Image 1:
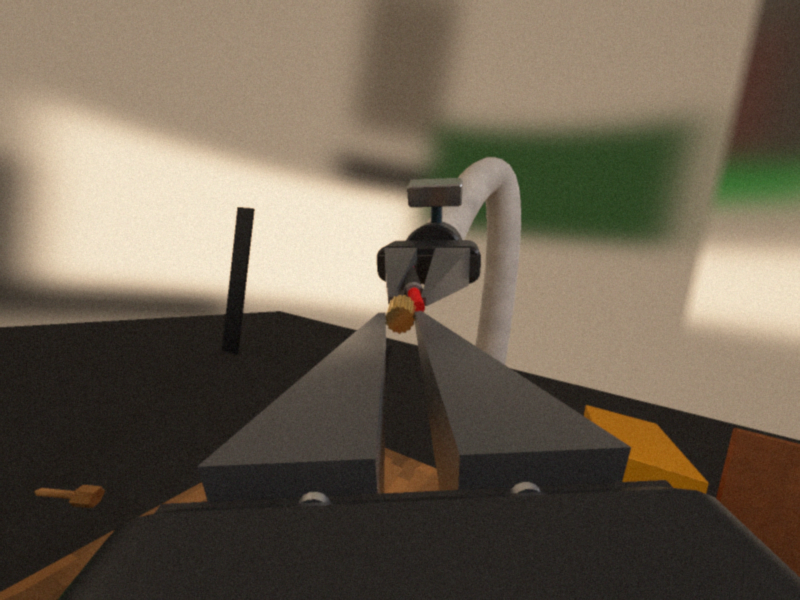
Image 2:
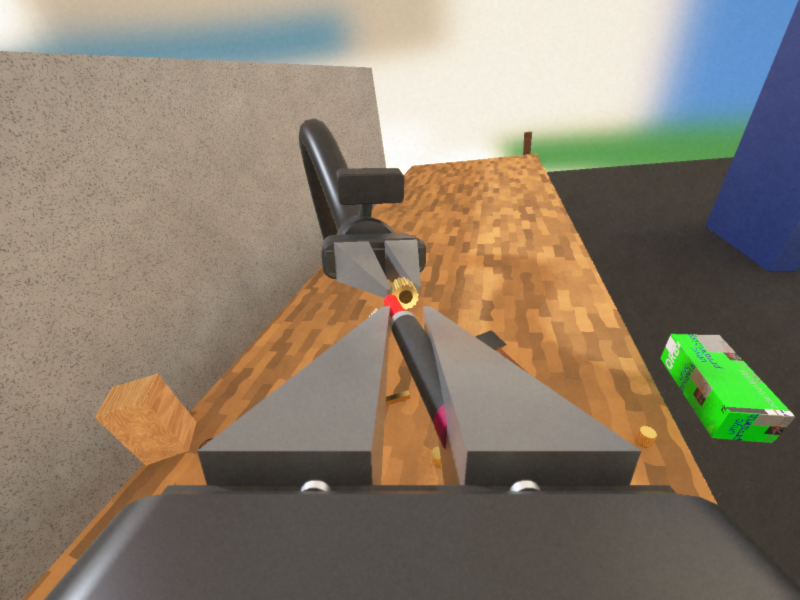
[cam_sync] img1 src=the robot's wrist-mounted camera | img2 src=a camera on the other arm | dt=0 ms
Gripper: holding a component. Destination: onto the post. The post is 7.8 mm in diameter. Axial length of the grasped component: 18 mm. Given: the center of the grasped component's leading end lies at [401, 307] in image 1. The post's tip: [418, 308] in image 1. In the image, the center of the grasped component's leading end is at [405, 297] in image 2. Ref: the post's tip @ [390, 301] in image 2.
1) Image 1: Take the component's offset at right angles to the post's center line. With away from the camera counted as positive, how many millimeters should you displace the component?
2.7 mm
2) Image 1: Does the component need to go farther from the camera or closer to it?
Farther from the camera, by 2.7 mm.
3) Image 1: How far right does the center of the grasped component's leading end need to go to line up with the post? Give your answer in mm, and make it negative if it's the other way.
8.5
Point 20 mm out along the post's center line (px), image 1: [421, 321]
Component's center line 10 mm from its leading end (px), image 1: [400, 314]
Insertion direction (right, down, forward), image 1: [-0.03, -0.29, 0.96]
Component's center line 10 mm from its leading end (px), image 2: [403, 292]
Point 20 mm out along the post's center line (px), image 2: [384, 290]
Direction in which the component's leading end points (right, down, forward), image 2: [0.12, 0.30, -0.95]
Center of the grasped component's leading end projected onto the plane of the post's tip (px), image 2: [406, 297]
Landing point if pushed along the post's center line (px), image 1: [401, 306]
